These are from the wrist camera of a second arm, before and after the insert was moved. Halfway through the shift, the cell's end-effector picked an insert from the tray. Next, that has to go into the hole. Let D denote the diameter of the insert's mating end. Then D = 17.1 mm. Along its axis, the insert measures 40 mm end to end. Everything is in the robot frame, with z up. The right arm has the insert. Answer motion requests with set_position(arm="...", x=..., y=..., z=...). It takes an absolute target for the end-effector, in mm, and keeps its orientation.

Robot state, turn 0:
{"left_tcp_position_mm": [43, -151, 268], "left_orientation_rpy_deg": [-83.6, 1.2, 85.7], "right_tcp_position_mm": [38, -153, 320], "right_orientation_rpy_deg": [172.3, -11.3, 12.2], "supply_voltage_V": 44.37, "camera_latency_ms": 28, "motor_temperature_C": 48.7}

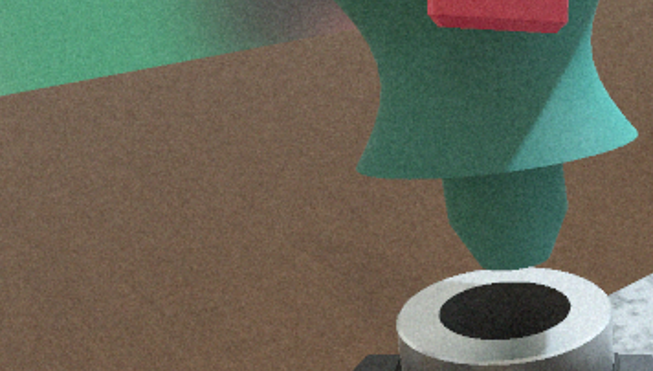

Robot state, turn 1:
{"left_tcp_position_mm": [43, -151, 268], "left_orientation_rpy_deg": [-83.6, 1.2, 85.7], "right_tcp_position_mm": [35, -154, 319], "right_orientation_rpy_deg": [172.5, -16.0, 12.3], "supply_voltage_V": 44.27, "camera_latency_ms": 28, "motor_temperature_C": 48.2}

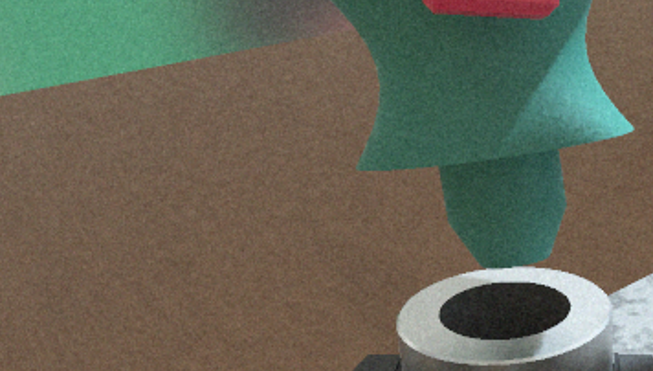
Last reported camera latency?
28 ms
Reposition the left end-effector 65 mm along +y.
set_position(arm="left", x=43, y=-86, z=268)
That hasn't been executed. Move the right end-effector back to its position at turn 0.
set_position(arm="right", x=38, y=-153, z=320)
